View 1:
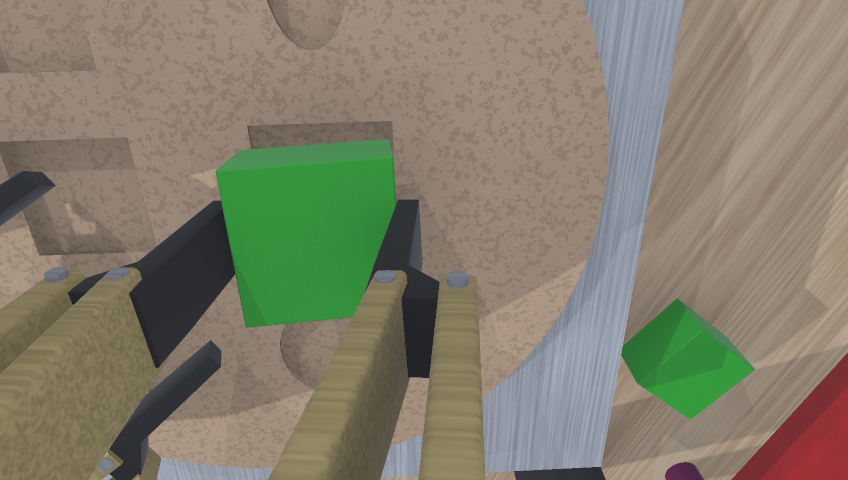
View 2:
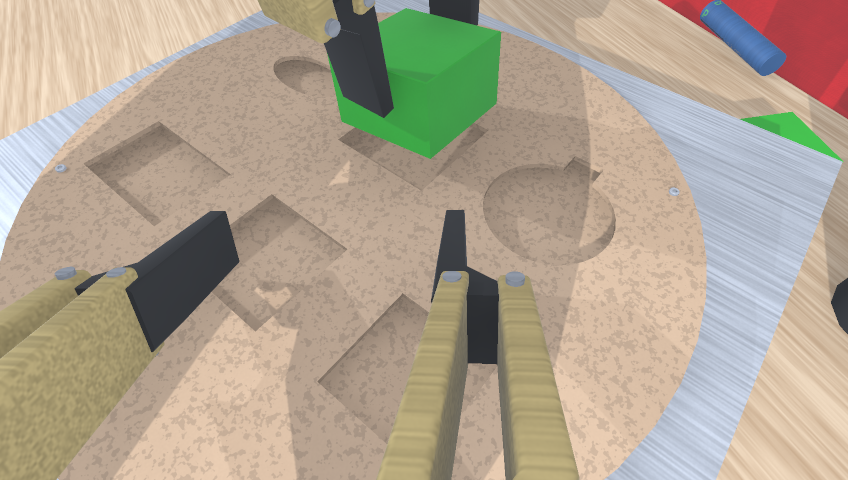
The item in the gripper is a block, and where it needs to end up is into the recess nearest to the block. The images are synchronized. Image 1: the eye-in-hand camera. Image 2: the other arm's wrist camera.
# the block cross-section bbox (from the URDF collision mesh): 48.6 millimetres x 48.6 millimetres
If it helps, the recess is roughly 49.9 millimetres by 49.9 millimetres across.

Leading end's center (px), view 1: (324, 214)
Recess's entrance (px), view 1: (327, 190)
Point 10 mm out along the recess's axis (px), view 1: (323, 201)
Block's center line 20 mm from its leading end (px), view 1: (319, 232)
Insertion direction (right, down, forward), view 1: [-0.04, -0.45, 0.89]
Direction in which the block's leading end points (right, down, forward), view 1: [-0.10, -0.33, 0.94]
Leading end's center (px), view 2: (419, 113)
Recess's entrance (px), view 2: (414, 134)
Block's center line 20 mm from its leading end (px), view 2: (416, 69)
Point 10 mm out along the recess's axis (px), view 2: (413, 117)
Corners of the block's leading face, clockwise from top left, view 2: (341, 122), (411, 76), (496, 104), (430, 159)
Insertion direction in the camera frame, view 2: [-0.01, 0.58, 0.81]
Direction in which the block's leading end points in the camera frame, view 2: [0.05, 0.68, 0.73]
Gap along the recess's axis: 13.9 mm
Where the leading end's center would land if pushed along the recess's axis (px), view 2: (419, 137)
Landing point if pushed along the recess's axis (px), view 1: (328, 198)
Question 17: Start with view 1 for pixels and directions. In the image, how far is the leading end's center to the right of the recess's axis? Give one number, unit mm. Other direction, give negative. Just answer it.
+1.4
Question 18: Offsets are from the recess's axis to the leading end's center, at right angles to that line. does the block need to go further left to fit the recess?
yes
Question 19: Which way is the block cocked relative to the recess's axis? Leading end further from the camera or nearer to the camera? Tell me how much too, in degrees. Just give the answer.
Further, 8.0°
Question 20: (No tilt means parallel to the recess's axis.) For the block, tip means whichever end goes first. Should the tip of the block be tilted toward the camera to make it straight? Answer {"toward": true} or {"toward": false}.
{"toward": true}
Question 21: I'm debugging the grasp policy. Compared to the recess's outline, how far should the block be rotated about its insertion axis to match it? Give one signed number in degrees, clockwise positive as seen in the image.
1.7°
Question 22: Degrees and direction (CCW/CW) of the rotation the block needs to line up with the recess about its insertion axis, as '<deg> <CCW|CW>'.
1.7 CW
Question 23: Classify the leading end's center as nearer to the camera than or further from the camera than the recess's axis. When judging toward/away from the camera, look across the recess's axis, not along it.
Further
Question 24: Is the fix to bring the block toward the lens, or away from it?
Toward the lens, 3.0 mm.
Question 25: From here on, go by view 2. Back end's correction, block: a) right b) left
a
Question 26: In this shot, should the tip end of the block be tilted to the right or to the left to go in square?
It should be tilted to the left.
